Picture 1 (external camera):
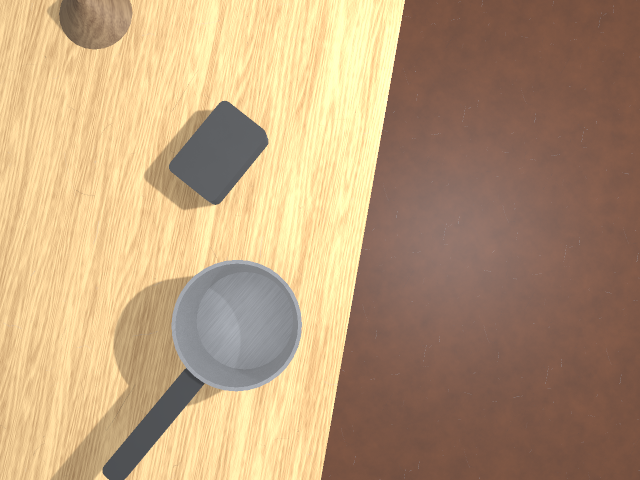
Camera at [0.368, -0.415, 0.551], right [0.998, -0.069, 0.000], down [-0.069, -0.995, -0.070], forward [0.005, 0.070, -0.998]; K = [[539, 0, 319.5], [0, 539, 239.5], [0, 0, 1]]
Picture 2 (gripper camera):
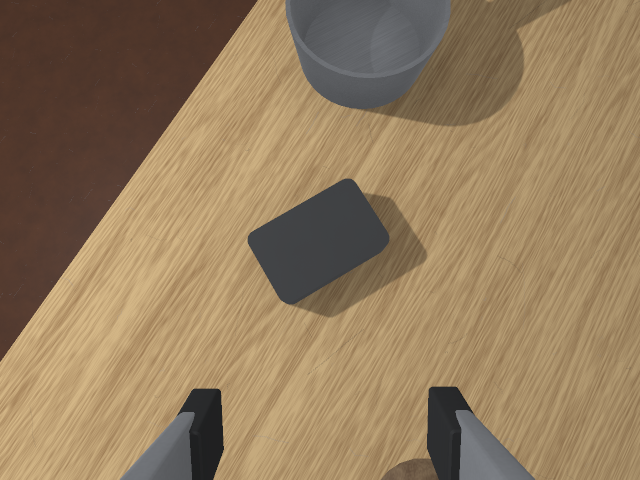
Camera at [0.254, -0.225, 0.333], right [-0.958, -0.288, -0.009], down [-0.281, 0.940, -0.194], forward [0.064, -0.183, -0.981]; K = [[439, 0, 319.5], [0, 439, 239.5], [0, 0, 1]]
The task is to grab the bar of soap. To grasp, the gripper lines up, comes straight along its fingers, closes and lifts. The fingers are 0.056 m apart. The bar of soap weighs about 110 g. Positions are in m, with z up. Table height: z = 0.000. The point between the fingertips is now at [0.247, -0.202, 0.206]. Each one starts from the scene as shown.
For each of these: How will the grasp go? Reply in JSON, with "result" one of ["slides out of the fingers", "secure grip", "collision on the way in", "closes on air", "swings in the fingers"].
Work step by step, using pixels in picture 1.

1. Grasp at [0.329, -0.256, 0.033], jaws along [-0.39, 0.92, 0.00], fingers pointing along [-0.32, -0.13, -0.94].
Open fingertips: [256, 93] and [282, 143]
Their height above the table: 0.033 m
Way in: clear.
Between the pads: nothing. They close 0.009 m short of it.
Answer: {"result": "closes on air"}

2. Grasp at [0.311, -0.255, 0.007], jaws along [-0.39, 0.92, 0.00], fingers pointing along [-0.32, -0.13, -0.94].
Open fingertips: [241, 102] and [266, 150]
Their height above the table: 0.007 m
Way in: clear.
The fingers overlap it by 0.021 m from their tips.
They meet a corner or a slope.
That's too steep for friction to hold.
Answer: {"result": "slides out of the fingers"}
